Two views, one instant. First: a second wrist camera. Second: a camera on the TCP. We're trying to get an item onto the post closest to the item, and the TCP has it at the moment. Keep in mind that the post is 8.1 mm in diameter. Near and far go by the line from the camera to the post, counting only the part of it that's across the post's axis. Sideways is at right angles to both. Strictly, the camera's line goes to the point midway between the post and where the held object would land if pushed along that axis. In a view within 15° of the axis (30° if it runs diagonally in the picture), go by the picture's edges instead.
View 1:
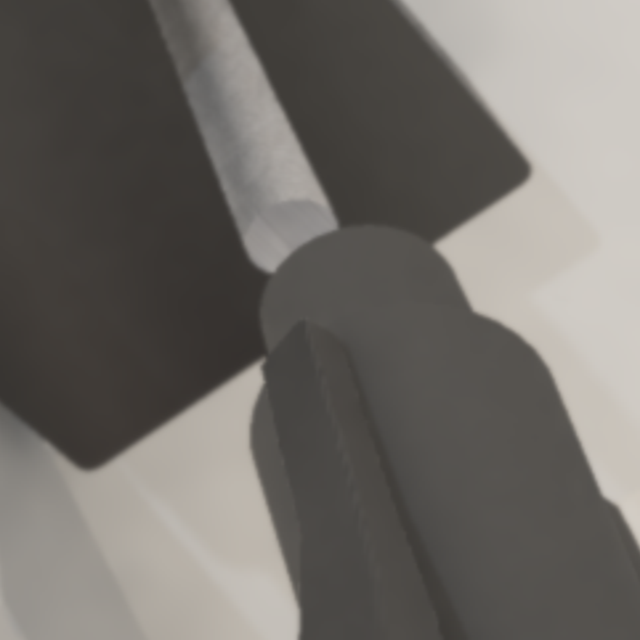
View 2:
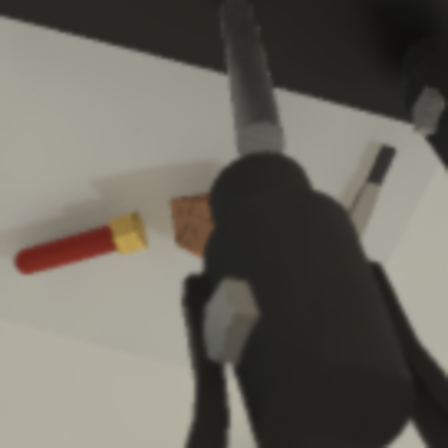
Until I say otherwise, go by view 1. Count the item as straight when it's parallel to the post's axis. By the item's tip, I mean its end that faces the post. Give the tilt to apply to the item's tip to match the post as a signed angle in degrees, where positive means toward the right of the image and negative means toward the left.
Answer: -3°
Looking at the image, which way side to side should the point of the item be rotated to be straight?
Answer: Left
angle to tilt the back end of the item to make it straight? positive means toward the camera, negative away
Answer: -6°
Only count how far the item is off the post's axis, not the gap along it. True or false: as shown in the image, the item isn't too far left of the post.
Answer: True
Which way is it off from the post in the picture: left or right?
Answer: Right
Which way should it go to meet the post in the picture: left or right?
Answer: Left
